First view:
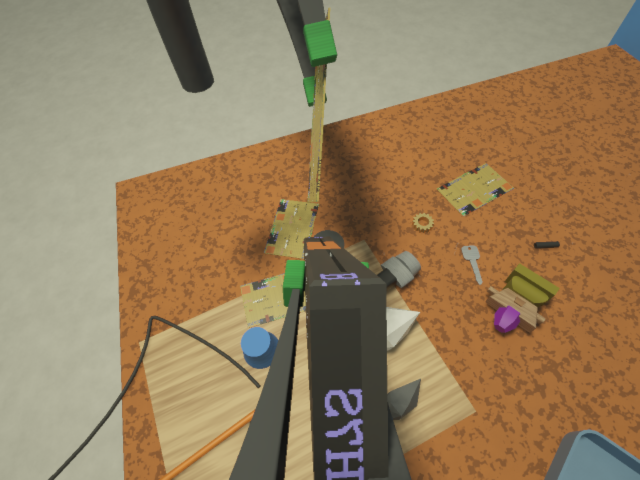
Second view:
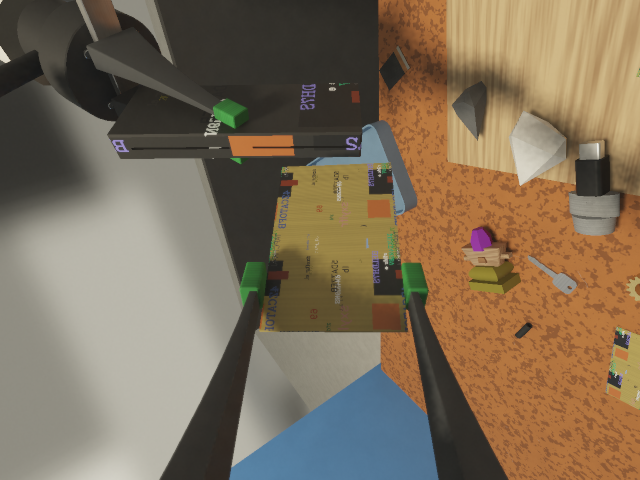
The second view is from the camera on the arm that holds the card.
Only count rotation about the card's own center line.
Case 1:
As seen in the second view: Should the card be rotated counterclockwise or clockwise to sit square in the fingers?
Clockwise
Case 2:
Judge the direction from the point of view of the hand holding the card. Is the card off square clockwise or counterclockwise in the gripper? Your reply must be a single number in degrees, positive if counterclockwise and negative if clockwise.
4
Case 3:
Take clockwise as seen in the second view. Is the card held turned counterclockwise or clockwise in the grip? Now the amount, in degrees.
Counterclockwise, 4°
